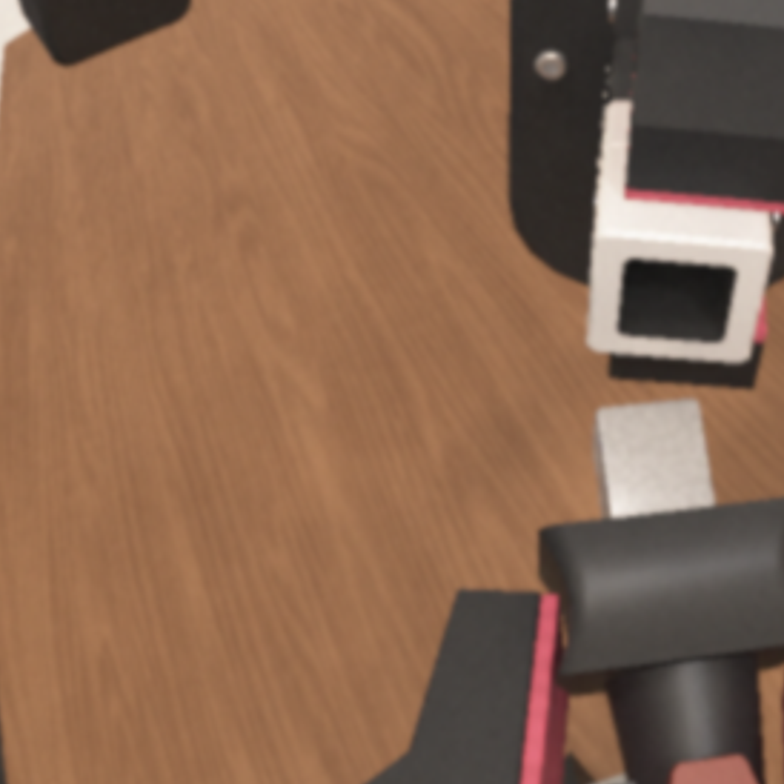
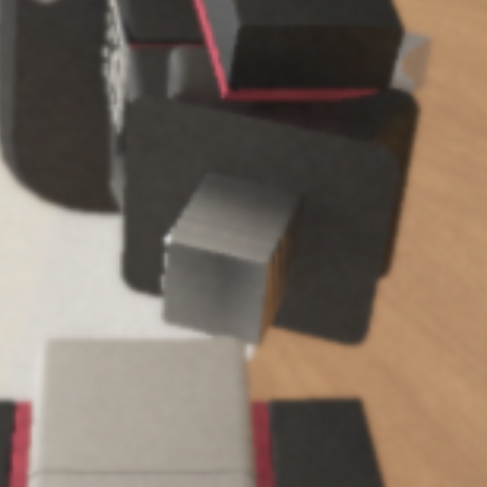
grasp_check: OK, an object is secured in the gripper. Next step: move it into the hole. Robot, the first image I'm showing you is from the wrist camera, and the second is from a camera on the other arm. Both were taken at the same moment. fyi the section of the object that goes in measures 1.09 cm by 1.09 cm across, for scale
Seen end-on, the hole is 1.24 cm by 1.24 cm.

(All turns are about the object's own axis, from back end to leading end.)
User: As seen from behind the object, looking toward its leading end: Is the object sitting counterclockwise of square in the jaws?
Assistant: no
